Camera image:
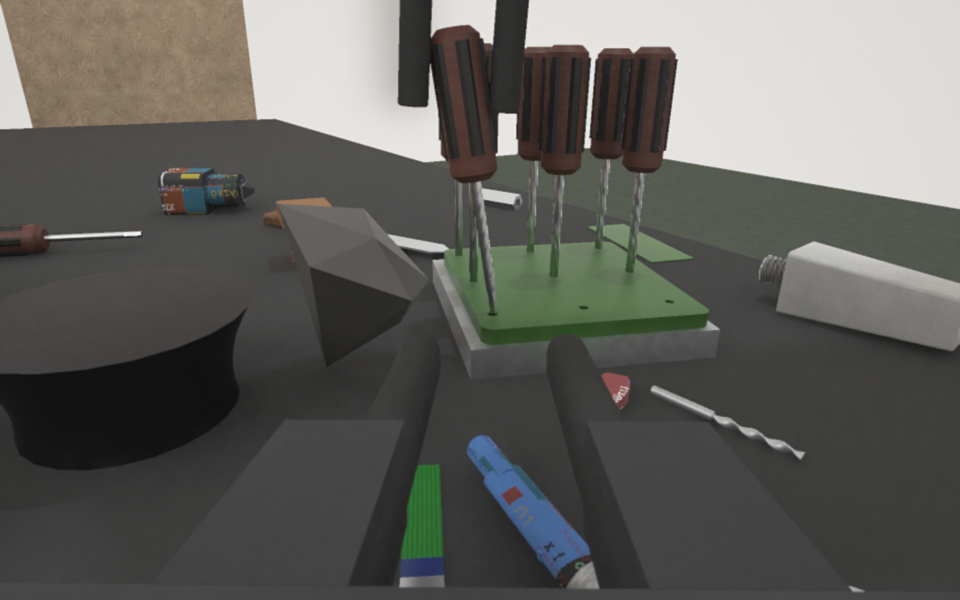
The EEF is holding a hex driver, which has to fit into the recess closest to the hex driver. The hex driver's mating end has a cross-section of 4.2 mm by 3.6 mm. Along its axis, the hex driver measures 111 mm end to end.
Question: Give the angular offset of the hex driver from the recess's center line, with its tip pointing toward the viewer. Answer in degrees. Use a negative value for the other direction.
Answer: 1.9

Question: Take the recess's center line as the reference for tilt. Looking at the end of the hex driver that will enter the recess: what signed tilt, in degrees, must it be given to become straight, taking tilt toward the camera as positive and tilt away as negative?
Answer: -1.9°

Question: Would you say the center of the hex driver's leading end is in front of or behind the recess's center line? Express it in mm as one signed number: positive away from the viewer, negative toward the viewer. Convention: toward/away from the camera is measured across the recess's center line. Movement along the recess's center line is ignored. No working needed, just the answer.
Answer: 1.1

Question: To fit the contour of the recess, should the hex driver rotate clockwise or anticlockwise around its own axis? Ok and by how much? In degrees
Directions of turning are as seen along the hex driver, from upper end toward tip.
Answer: Hard to tell from this view: somewhere between 31.0° clockwise and 16.0° anticlockwise. A closer look or another angle would help.

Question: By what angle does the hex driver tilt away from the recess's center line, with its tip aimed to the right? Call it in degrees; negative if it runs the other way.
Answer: 9.0

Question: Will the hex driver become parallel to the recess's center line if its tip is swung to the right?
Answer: No
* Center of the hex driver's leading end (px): (494, 312)
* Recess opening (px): (492, 314)
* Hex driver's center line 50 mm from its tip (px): (477, 195)
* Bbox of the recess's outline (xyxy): [487, 312, 497, 316]
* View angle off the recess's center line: 66.7°
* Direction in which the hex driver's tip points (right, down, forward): [0.14, 0.93, 0.34]
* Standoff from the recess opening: 0.4 mm
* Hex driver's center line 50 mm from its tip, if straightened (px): (497, 194)
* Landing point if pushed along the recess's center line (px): (494, 313)
